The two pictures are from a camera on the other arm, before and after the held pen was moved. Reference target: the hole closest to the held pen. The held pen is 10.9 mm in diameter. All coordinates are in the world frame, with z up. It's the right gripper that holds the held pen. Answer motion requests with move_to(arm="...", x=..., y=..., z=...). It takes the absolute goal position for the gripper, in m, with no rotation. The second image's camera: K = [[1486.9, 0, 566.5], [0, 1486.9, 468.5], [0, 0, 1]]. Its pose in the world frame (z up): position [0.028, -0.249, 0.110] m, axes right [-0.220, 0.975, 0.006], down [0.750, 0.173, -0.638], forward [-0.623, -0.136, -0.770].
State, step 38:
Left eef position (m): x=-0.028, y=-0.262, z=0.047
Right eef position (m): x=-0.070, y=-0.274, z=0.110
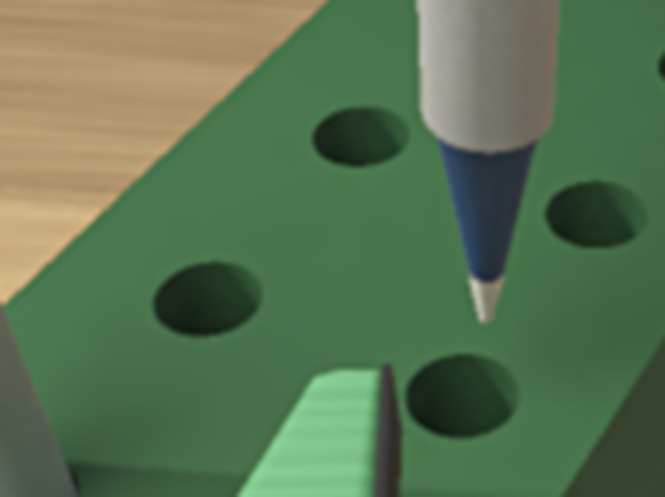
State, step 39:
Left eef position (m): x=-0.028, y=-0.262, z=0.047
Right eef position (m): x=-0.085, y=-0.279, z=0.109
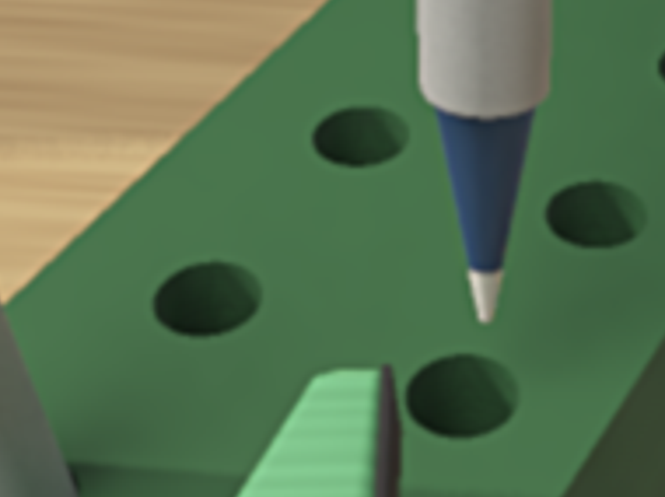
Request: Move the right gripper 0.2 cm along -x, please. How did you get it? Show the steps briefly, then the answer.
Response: Now at x=-0.085, y=-0.279, z=0.109
Move by x=-0.002, y=0.000, z=0.000
x: -0.085 - 0.002 = -0.087
y: -0.279 + 0.000 = -0.279
z: 0.109 + 0.000 = 0.109
Answer: move_to(arm="right", x=-0.087, y=-0.279, z=0.109)
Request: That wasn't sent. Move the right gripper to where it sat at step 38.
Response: move_to(arm="right", x=-0.070, y=-0.274, z=0.110)
